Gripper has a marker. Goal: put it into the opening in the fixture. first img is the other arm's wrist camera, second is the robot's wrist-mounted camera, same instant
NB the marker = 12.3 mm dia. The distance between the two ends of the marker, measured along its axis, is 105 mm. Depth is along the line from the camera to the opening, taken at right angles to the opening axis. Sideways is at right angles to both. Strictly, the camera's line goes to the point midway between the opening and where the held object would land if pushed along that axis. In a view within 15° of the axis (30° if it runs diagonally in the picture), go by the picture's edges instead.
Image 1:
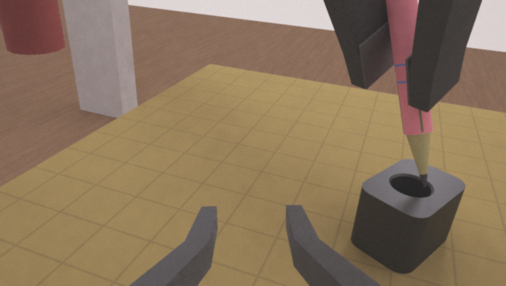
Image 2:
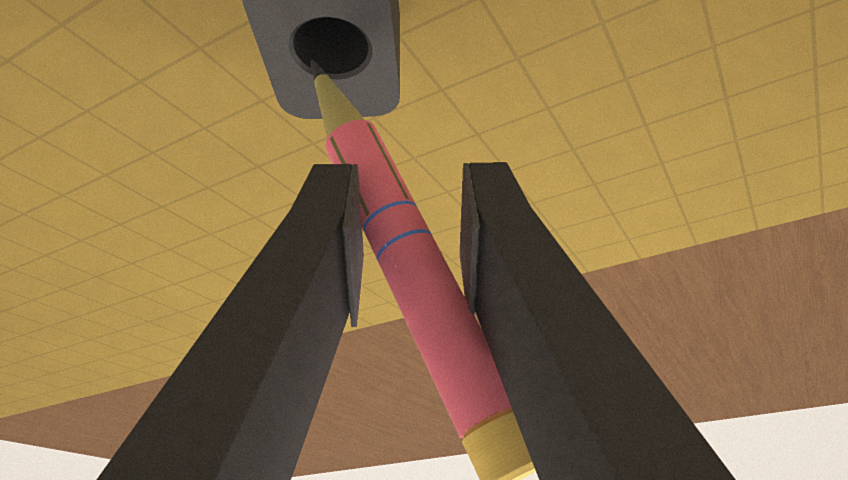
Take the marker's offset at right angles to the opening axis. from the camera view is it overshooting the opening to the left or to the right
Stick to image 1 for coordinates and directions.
to the right
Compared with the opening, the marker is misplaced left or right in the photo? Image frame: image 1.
Right
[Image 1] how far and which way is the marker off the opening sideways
5.7 mm right
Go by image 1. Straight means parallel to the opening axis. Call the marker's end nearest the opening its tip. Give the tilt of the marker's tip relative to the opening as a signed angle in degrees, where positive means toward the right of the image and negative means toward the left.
+21°
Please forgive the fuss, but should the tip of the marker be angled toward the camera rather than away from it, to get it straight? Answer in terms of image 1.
No
